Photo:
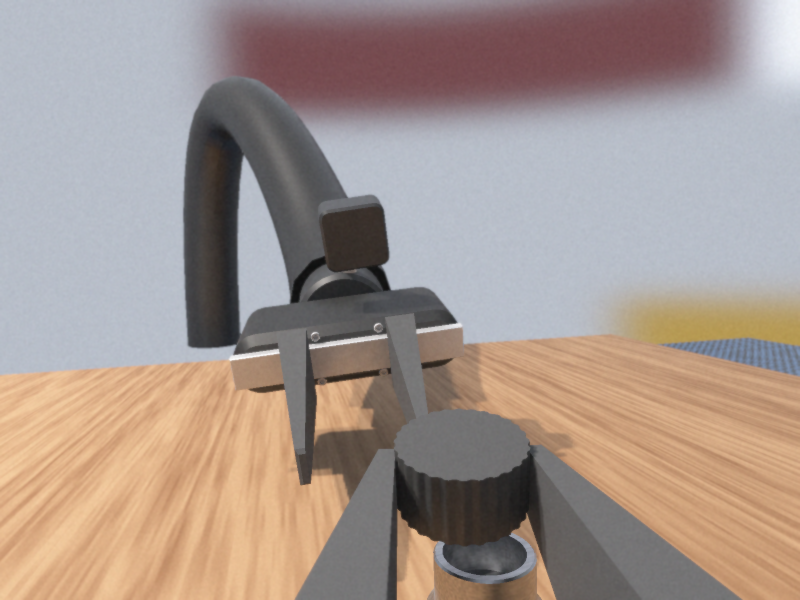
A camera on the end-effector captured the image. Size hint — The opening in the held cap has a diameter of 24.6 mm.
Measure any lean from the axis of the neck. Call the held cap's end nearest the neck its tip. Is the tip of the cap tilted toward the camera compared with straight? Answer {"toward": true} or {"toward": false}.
{"toward": false}

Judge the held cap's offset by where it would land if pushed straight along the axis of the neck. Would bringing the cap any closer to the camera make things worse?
Yes

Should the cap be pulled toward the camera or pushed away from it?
pushed

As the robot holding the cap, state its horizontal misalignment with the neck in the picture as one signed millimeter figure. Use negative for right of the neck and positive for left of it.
+4.8 mm
